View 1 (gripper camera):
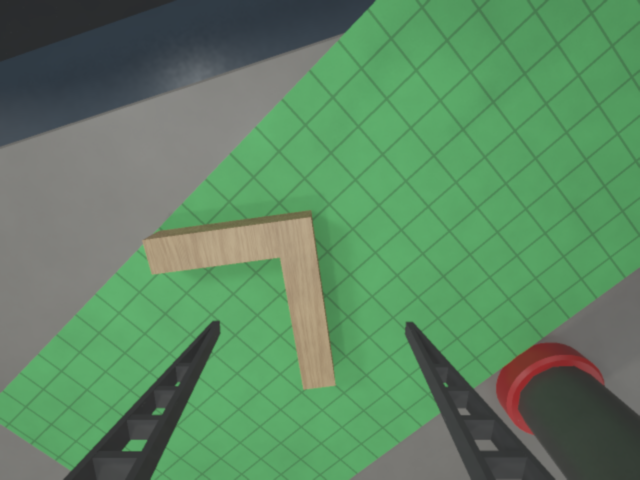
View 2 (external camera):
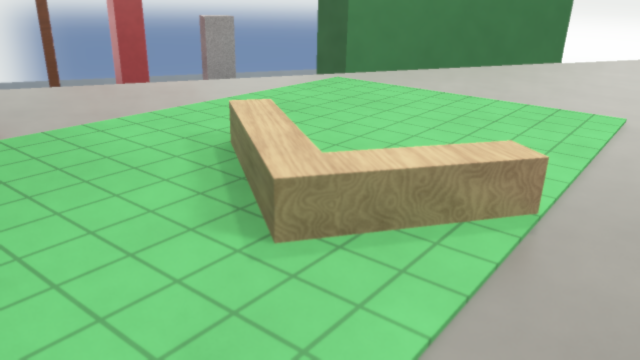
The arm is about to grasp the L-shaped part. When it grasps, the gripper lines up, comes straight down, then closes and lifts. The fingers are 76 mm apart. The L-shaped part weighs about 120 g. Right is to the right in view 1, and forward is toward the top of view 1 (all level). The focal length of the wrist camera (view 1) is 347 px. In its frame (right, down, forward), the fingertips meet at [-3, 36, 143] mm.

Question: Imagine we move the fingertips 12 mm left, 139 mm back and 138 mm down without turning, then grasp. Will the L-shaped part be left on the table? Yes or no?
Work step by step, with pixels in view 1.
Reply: Open fingertips: [259, 385] and [343, 385]
Their height above the table: 16 mm
Way in: clear.
Between the pads: nothing. They close 3 mm to the side of it.
Answer: Yes

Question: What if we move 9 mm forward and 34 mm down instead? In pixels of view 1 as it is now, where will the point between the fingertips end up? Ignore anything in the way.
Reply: [313, 276]

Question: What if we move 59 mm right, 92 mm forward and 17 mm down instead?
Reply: [463, 92]
